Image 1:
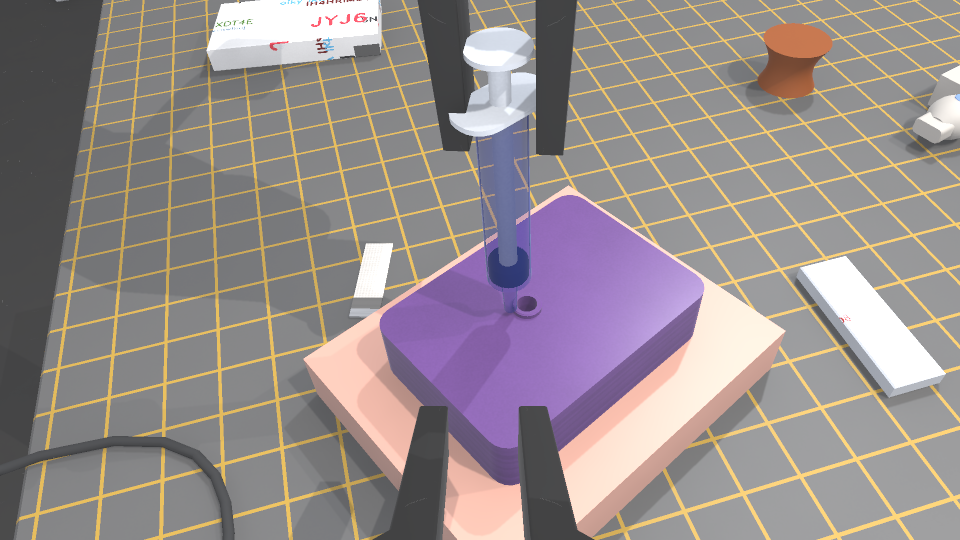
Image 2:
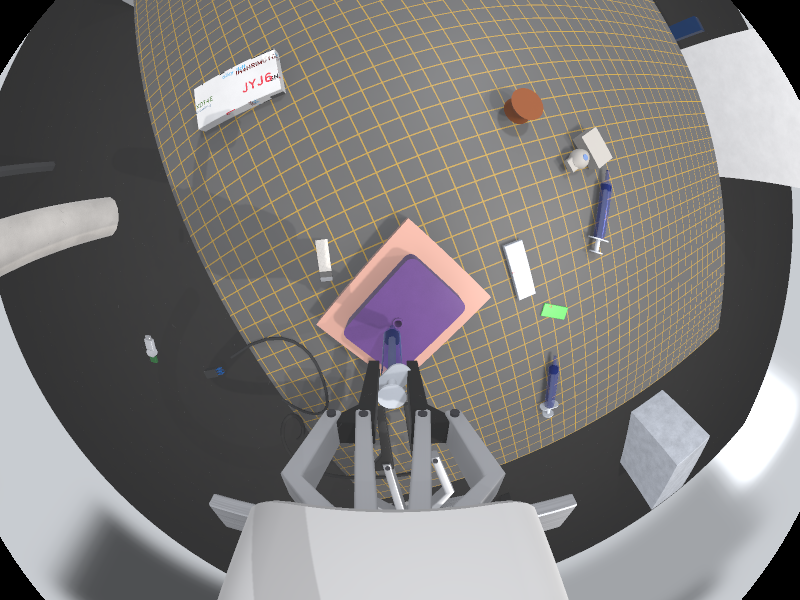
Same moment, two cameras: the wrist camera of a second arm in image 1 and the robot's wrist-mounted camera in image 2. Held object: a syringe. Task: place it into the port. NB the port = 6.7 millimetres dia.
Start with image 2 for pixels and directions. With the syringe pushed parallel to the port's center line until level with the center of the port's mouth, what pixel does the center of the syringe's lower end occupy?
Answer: (392, 326)
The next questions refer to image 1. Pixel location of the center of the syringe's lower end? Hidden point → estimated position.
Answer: (510, 308)
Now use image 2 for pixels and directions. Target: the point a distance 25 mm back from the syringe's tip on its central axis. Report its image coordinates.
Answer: (392, 340)
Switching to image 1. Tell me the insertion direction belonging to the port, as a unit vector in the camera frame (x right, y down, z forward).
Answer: [0.06, 0.68, 0.73]
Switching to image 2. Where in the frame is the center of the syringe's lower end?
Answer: (392, 327)
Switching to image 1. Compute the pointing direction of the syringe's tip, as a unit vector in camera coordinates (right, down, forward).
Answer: [0.06, 0.68, 0.73]
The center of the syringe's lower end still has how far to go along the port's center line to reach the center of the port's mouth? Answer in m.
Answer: 0.0007 m
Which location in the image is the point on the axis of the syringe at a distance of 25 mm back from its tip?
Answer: (508, 255)
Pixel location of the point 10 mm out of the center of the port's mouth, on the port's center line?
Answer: (526, 283)
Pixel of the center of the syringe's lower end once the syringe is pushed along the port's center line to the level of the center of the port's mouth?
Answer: (510, 309)
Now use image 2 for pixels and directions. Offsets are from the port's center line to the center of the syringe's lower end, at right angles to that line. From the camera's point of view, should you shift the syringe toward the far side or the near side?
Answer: The near side
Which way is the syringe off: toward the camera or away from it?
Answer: Away from the camera, 2.7 mm.
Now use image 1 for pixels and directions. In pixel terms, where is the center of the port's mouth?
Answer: (526, 303)
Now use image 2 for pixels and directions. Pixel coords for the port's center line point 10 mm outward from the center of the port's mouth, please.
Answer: (398, 328)
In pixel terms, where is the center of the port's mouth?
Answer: (398, 323)
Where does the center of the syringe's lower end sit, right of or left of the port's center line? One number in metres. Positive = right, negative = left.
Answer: -0.0051
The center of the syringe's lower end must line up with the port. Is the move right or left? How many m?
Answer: 0.0051 m right
